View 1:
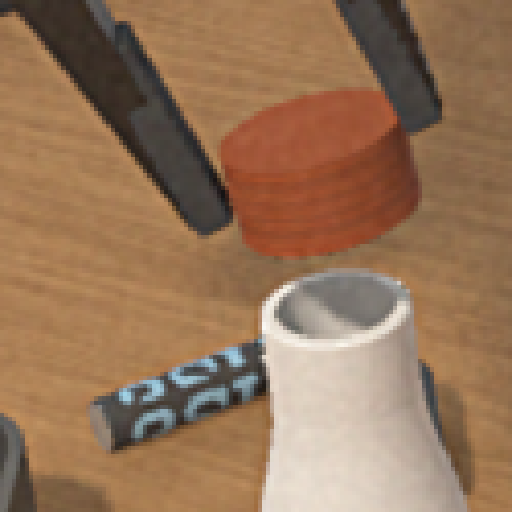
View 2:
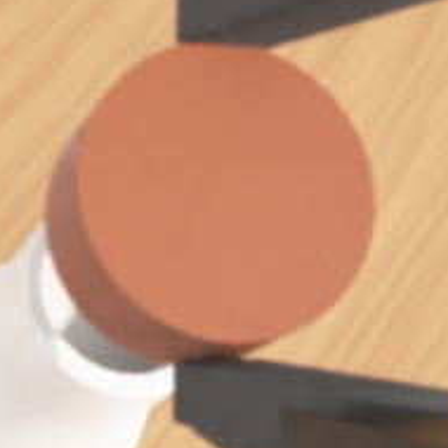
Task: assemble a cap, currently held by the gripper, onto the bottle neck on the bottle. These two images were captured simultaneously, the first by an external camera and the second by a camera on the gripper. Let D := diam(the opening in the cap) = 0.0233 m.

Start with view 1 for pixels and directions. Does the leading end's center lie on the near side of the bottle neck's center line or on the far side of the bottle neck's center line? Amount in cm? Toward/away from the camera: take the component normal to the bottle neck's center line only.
0.0 cm
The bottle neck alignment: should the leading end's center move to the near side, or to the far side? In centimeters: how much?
0.0 cm
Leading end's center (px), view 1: (332, 214)
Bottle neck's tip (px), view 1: (336, 306)
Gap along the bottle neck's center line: 1.5 cm
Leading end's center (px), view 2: (182, 226)
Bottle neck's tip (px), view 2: (125, 290)
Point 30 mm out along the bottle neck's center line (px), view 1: (312, 126)
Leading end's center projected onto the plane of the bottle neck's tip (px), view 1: (344, 306)
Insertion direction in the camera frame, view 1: [0.09, 0.87, 0.49]
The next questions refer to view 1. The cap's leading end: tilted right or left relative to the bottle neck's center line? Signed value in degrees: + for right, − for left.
7
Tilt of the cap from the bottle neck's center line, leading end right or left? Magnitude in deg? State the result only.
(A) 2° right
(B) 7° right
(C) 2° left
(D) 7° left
B
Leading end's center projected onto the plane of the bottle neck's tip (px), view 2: (127, 279)
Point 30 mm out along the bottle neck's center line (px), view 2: (242, 178)
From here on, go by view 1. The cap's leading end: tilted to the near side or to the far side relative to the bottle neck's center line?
Near side
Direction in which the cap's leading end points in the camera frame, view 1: [0.22, 0.88, 0.42]
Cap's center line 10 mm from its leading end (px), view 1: (315, 152)
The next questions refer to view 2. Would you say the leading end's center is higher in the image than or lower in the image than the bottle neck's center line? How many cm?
Higher, 0.1 cm
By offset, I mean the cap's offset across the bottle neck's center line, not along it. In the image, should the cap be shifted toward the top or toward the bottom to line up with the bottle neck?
Toward the bottom
